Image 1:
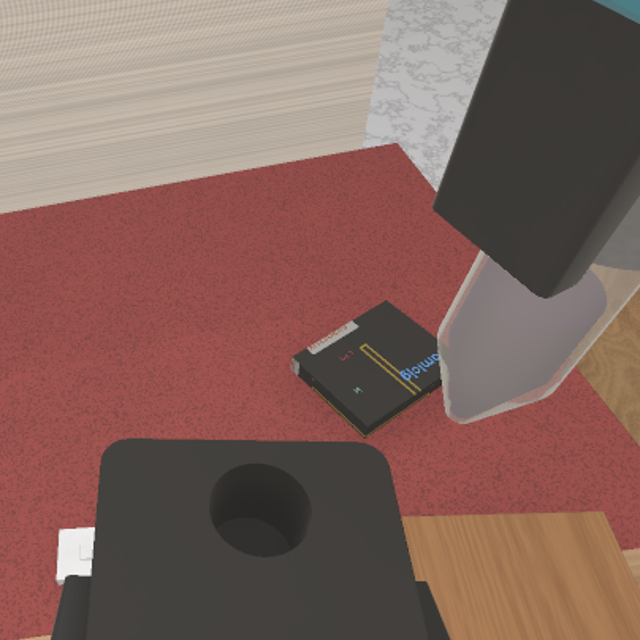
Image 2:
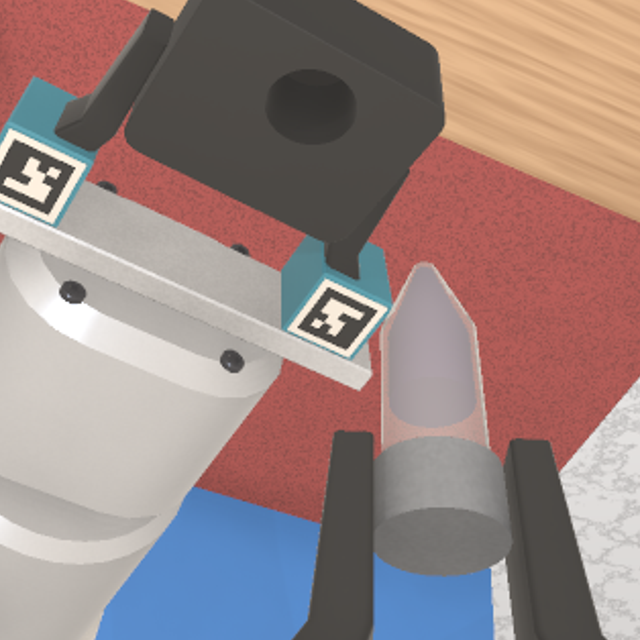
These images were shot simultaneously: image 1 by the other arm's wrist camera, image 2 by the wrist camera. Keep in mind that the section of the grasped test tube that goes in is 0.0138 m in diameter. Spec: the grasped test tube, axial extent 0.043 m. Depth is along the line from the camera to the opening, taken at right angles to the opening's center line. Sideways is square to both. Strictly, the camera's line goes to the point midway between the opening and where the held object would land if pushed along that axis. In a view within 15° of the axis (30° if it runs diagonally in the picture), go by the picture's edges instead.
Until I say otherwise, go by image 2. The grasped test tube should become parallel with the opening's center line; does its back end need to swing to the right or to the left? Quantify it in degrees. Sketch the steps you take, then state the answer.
Tip at (424, 269)
30 mm back along its center line: (435, 444)
If it were straight, that would be at (434, 437)
The difference has a component of 1.5 px to the right
At about 7.81 px/mm, that's 1.5 / 7.81 = 0.2 mm
Its back end leans asin(0.2 / 30) = 0° that way
Answer: 0°
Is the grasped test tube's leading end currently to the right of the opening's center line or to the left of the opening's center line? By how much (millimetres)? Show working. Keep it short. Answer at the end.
Tip at (424, 269), opening at (310, 108)
Gap along the axis ≈ 26.0 mm
Pushed straight in, it lands at (417, 164)
Its miss has a component of 107.9 px to the right
Scale that way ≈ 5.7 px/mm
Offset = 107.9 / 5.7 = 18.9 mm
Answer: 18.9 mm right
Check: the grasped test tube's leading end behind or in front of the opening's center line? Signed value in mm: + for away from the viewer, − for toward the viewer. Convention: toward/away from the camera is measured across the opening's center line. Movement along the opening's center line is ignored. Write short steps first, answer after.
Image 2: tip at (424, 269), opening at (310, 108)
Image 1: tip at (459, 412), opening at (260, 507)
Let g be the gap along the axis, d the offset away from image 2's camera, and s the offset to the right in image 2
s ≈ 18.9 mm
In image 2 it looks 23.1 mm out along the axis: 0.58 g + 0.81 d - 0.09 s = 23.1
In image 1 it looks 18.0 mm out along the axis: 0.48 g - 0.58 d + 0.66 s = 18.0
Solving: g = 26.0 mm, d = 12.0 mm
Answer: +12.0
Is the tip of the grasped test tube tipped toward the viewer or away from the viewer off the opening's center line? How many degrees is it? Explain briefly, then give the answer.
Tip at (424, 269)
30 mm back along its center line: (435, 444)
If it were straight, that would be at (434, 437)
The difference has a component of 7.0 px away from the viewer
At about 4.71 px/mm, that's 7.0 / 4.71 = 1.5 mm
Its back end leans asin(1.5 / 30) = 3° that way, so its tip points toward the viewer
Answer: 3° toward
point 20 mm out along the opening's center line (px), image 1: (276, 436)
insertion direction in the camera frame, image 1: [0.00, 0.66, 0.75]
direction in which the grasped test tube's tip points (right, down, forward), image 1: [-0.04, 0.63, 0.77]
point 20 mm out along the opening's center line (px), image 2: (303, 182)
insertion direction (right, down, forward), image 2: [0.05, -0.58, 0.81]
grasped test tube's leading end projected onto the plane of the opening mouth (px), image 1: (404, 510)
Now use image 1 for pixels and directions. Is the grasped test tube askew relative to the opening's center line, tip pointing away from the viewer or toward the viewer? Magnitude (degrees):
1° away
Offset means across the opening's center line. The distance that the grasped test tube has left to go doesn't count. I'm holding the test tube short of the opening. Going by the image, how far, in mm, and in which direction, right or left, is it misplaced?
20.0 mm, right
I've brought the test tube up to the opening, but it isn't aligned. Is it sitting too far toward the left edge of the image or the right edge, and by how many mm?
The right edge, 20.0 mm
